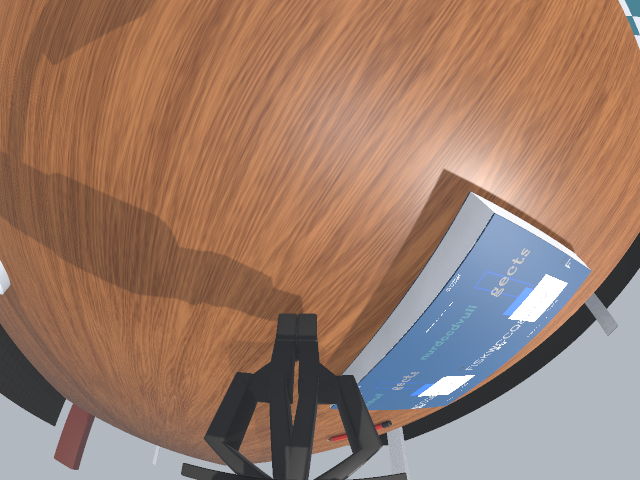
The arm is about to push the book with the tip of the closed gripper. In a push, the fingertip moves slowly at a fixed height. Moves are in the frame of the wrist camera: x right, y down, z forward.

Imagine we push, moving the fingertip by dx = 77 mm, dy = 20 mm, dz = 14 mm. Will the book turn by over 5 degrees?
No

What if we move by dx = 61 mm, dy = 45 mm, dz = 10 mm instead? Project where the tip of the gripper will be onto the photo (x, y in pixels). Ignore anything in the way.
(395, 380)

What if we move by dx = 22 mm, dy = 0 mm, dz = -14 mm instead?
(341, 334)
